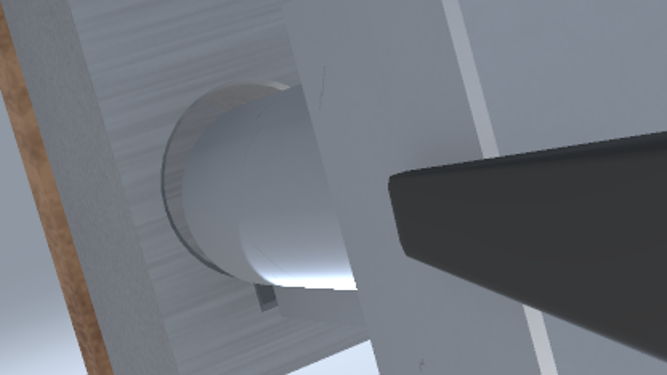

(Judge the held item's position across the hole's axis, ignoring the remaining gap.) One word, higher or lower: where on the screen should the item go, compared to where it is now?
higher
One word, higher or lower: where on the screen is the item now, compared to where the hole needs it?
lower
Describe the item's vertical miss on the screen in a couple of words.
Too far down
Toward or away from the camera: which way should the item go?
Toward the camera
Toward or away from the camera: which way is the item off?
Away from the camera
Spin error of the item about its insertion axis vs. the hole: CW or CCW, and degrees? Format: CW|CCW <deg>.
CW 3
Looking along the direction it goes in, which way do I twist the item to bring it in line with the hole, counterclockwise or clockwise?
Twist it 3° counterclockwise.
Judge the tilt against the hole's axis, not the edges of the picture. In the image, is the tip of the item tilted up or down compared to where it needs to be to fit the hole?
down
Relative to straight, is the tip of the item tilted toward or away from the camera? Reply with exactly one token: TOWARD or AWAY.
AWAY
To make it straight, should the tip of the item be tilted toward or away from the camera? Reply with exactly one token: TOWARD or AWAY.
TOWARD
